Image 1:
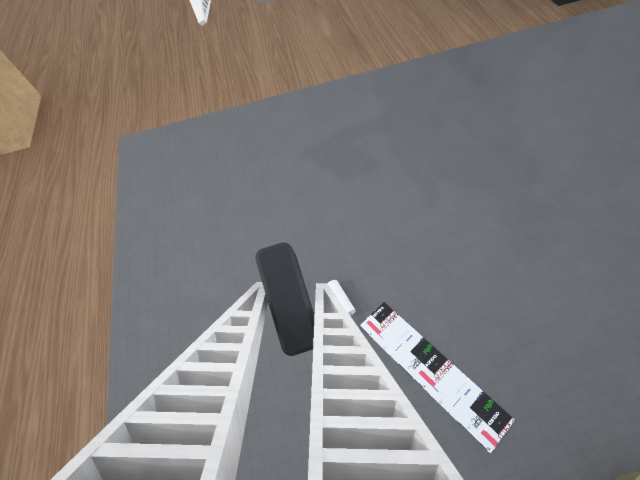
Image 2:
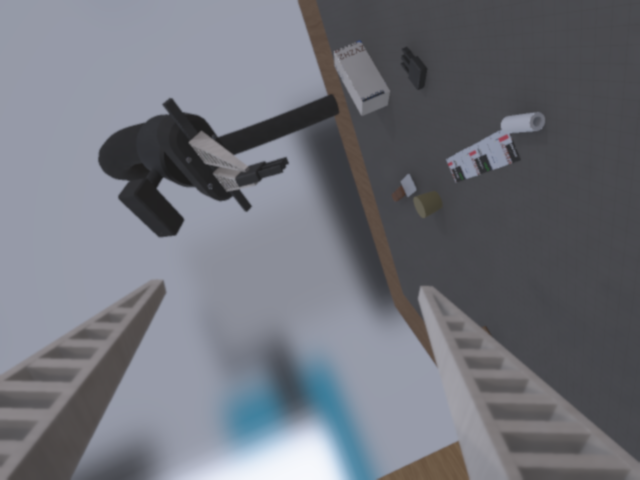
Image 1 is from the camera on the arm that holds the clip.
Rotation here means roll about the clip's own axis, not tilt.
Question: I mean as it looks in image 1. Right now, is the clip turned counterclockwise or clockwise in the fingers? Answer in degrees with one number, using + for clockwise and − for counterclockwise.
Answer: -19
